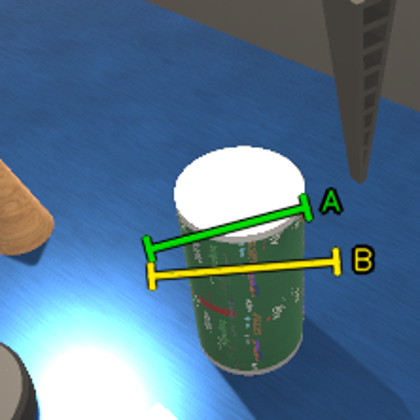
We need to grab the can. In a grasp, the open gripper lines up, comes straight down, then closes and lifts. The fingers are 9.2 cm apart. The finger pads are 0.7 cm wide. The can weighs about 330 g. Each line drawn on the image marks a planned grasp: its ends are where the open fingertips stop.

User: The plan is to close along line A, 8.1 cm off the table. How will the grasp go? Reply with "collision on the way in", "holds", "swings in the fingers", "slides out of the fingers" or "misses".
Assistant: holds
